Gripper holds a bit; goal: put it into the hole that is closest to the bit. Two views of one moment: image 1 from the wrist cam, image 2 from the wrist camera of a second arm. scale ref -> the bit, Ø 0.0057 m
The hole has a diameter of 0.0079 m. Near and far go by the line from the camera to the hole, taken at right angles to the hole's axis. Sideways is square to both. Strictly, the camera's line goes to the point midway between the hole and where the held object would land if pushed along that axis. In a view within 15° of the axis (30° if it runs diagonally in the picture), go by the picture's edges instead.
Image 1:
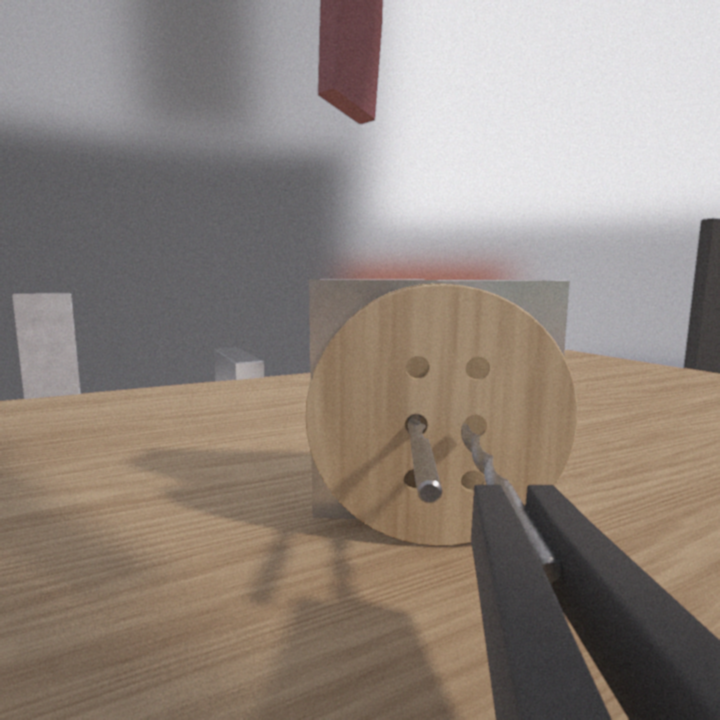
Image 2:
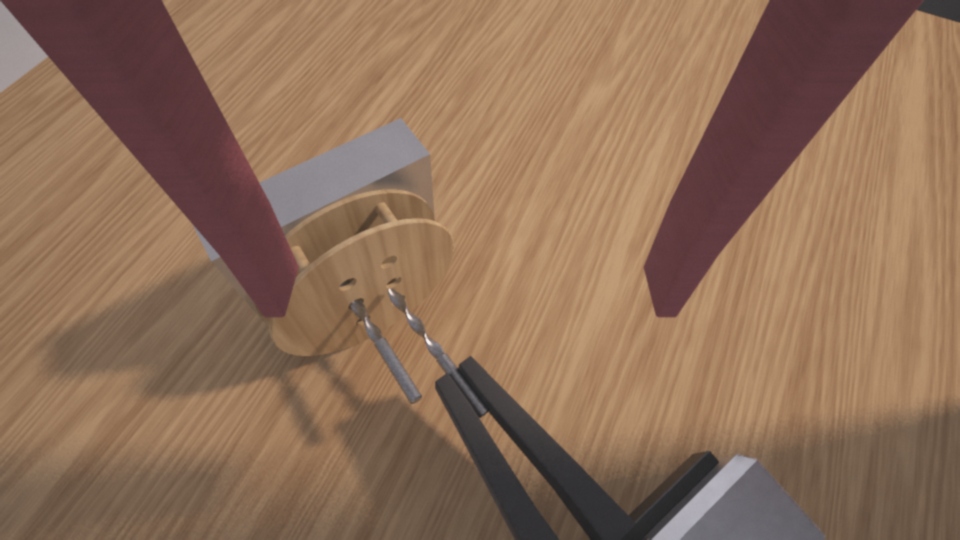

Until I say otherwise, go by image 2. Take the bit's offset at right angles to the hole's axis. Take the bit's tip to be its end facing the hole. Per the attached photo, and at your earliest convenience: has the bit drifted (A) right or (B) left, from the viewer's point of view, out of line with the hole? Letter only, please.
B
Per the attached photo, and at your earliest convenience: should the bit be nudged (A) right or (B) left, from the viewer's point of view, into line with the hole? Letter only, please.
A
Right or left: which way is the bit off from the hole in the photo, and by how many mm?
Left, 3.2 mm
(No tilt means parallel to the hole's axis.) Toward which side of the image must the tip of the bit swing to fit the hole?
Right
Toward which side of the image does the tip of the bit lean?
Left
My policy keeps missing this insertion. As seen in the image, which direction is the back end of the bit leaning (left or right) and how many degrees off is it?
Right, 3 degrees
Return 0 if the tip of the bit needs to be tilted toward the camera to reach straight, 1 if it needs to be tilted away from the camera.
1
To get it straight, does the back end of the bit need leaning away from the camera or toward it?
Toward the camera
